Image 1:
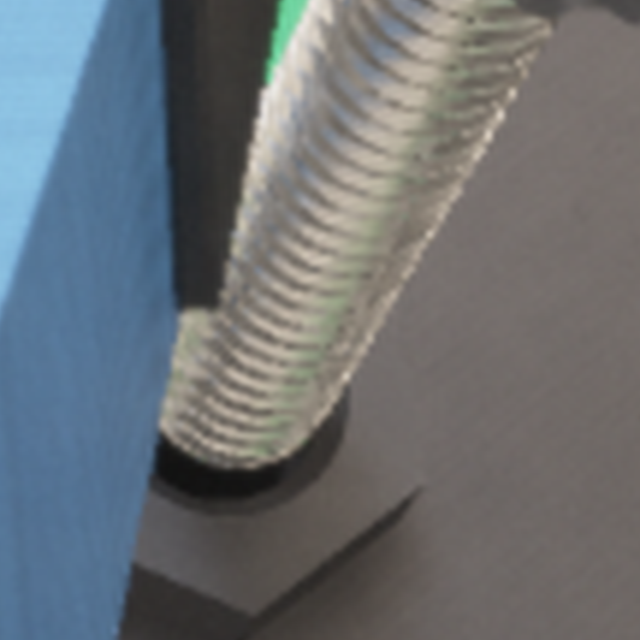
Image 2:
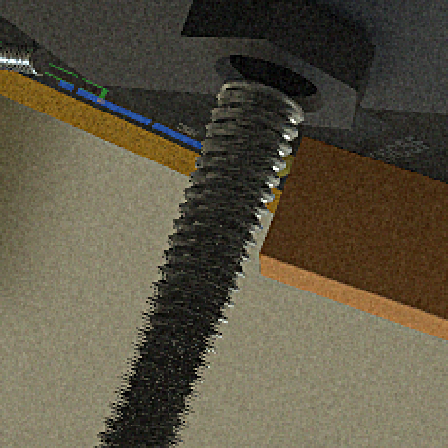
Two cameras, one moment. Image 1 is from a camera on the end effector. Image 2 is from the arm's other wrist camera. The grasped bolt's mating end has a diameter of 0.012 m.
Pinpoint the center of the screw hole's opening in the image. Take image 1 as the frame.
(228, 392)
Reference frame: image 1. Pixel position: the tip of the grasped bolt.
(236, 378)
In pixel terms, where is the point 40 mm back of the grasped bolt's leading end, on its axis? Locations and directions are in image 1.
(417, 36)
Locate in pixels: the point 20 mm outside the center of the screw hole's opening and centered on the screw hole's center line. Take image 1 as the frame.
(311, 239)
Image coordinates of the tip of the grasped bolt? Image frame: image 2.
(263, 98)
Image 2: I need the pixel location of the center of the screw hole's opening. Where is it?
(269, 85)
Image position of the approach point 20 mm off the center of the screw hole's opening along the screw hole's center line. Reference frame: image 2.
(215, 230)
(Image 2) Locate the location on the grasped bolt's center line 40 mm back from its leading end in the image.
(160, 384)
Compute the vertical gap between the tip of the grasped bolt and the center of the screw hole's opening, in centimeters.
0.2 cm
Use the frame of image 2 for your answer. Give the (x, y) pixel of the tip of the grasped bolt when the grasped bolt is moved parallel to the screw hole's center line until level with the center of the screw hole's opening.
(268, 85)
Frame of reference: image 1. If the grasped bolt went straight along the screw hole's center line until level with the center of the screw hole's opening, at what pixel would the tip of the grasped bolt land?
(229, 390)
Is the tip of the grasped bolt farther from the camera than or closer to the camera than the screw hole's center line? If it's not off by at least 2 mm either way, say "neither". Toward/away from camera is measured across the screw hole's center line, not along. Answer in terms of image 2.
neither
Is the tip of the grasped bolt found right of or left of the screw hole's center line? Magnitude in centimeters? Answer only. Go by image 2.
0.0 cm
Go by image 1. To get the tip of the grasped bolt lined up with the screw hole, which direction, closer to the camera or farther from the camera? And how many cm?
0.0 cm
